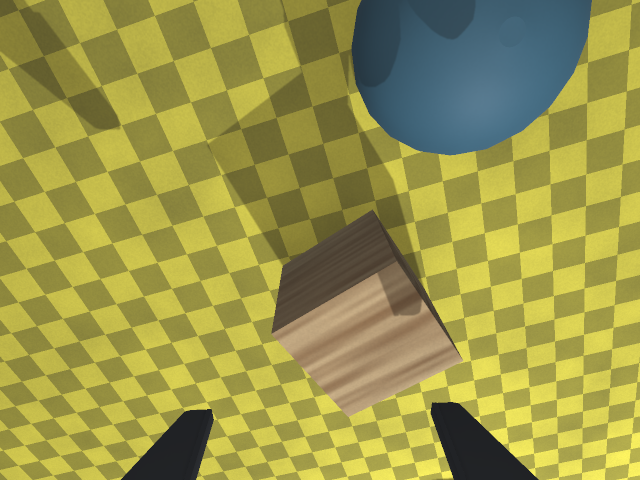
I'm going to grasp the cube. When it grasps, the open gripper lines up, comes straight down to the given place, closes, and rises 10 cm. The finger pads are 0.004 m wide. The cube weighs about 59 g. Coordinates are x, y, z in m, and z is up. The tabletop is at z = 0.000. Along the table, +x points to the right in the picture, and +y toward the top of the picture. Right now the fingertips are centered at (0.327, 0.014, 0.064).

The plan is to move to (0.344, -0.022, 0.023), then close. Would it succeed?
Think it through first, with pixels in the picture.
Open fingertips: (288, 392) and (431, 388)
Their height above the table: 0.023 m
Way in: clear.
Between the pads: nothing. They close 0.010 m to the side of it.
Answer: No.
